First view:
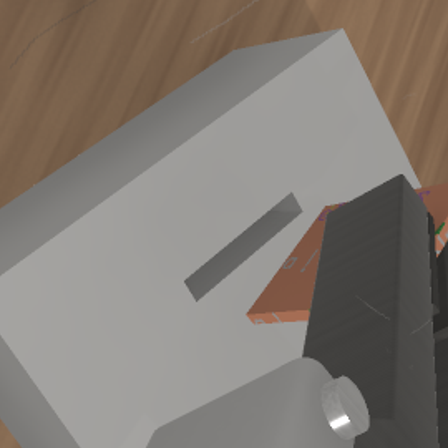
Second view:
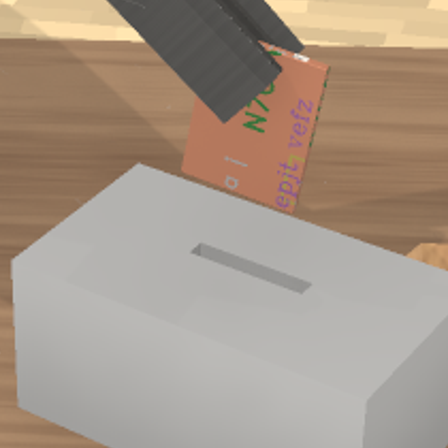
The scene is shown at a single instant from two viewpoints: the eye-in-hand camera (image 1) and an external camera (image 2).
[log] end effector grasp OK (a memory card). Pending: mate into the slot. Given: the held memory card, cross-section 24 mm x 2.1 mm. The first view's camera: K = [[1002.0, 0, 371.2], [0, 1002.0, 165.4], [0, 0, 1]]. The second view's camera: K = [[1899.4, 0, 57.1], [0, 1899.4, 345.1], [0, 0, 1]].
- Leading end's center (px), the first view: (290, 262)
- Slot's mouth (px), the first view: (246, 244)
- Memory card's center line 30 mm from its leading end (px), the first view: (428, 244)
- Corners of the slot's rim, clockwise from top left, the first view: (183, 281), (291, 191), (302, 211), (196, 302)
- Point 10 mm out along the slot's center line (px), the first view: (279, 247)
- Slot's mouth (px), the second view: (250, 267)
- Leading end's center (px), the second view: (238, 190)
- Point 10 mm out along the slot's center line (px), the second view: (252, 225)
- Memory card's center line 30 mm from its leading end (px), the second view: (267, 56)
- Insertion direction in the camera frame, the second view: [0.02, 0.80, 0.60]
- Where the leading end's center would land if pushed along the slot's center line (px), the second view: (235, 262)
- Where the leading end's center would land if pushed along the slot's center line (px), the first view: (232, 257)
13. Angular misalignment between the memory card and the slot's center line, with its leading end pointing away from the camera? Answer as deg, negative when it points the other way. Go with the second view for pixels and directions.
0
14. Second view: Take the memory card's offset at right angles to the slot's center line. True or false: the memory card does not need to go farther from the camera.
True
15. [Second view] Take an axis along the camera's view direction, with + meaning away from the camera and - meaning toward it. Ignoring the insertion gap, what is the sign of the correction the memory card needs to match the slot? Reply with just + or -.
-
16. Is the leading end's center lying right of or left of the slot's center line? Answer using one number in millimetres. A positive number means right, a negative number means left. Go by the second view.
-3
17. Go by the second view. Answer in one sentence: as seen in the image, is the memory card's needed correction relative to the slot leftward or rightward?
Its needed correction is rightward.
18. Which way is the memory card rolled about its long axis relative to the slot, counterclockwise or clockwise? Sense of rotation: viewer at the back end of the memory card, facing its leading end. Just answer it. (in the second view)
Counterclockwise
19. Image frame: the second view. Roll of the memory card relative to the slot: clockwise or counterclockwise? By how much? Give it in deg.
Counterclockwise, 9°
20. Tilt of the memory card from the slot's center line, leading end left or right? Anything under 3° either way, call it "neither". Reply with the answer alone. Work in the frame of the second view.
Left
